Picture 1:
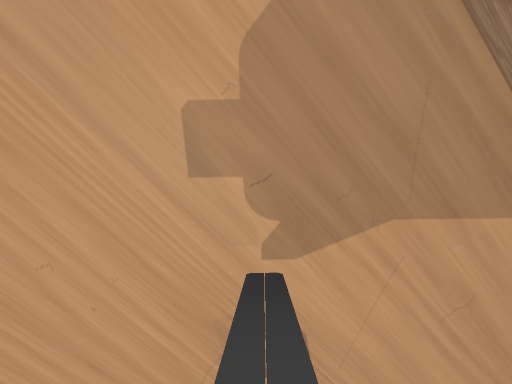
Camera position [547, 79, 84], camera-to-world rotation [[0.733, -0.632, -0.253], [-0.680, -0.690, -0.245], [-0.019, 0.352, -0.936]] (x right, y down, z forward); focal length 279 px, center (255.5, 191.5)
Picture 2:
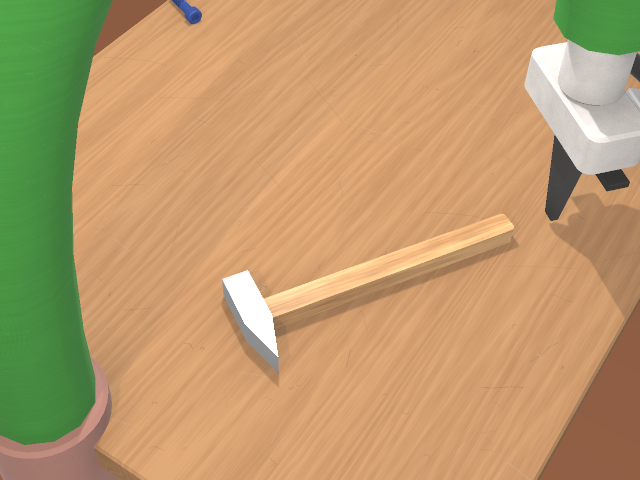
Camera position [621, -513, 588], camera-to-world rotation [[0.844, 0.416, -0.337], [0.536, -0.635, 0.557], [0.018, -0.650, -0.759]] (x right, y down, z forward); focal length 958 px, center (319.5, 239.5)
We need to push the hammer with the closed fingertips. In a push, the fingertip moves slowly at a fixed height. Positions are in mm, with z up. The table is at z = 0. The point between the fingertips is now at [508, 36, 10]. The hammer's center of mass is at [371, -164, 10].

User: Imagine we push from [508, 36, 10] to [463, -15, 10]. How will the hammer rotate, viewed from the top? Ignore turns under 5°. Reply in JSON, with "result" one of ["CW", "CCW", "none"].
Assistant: {"result": "none"}
